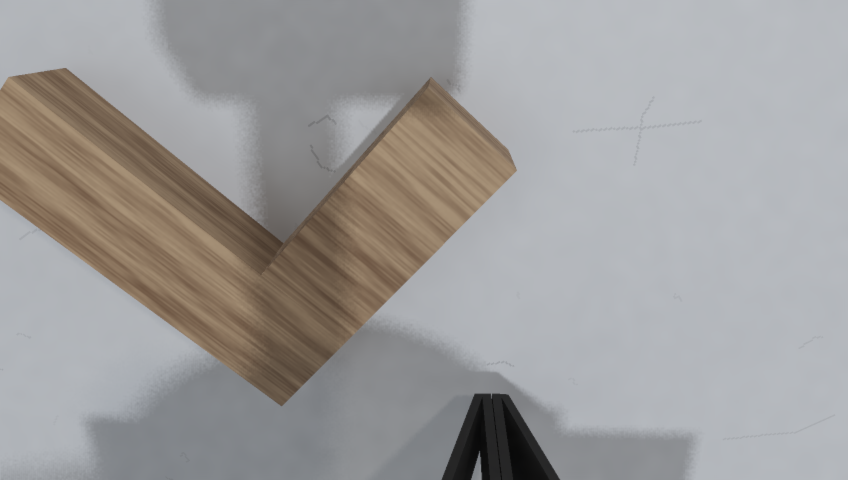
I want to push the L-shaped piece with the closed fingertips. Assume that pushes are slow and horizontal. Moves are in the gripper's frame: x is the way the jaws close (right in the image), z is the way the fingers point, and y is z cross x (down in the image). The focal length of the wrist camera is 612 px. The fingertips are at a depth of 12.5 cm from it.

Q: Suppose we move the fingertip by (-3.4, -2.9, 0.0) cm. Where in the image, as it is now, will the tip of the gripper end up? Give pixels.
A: (316, 288)

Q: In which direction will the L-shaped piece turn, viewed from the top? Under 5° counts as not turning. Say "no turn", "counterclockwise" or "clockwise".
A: no turn

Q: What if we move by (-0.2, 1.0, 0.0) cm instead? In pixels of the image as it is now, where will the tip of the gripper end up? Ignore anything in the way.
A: (478, 460)
